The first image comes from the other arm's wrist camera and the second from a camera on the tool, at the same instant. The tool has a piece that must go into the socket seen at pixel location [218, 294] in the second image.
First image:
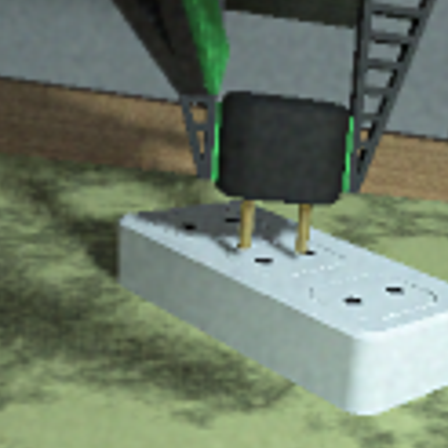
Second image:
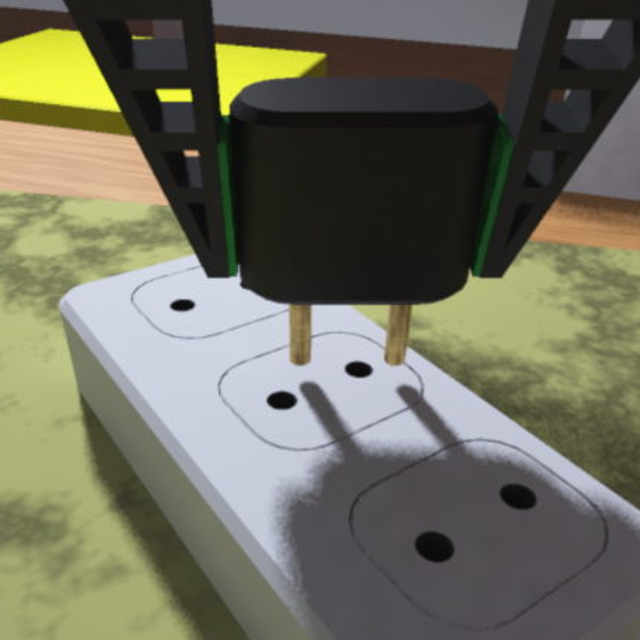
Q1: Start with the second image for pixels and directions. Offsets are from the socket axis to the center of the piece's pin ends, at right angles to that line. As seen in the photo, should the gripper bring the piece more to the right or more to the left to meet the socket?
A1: It should bring it more to the left.
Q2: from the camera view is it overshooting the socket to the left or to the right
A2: to the right
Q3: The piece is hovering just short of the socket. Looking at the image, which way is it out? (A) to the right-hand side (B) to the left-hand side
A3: A
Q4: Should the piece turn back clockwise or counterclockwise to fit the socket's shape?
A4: counterclockwise
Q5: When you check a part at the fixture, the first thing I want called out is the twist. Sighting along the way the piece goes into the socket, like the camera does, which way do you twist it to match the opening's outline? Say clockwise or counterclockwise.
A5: counterclockwise
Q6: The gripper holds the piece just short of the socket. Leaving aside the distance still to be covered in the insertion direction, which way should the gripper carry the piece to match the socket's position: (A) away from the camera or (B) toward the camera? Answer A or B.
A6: A
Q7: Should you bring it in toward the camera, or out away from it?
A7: Out away from it
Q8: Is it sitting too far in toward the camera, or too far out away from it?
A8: Too far in toward the camera
